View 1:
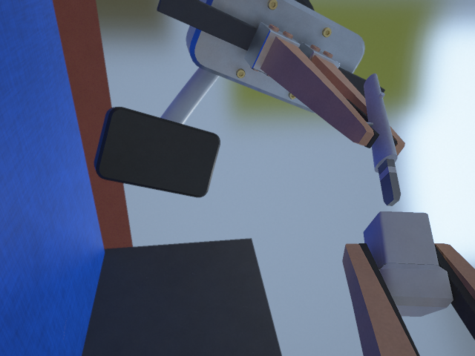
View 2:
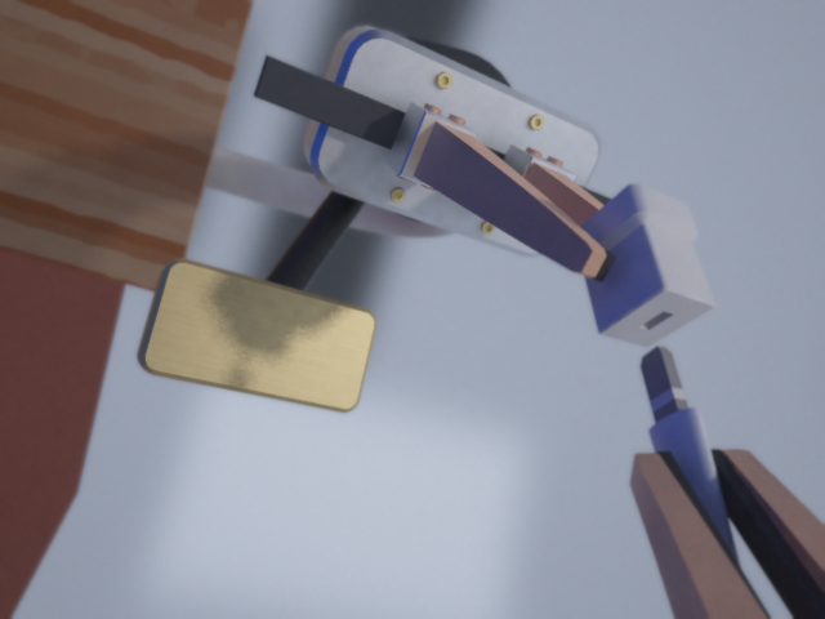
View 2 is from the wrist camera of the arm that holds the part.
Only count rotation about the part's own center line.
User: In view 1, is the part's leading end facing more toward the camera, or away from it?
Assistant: toward
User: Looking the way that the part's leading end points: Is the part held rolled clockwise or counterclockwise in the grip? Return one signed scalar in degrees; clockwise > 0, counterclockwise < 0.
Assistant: 21.3
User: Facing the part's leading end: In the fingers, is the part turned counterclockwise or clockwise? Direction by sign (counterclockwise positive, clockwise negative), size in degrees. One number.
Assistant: 21.3
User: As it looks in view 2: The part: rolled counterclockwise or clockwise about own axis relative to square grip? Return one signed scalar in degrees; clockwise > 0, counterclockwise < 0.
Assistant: 21.3
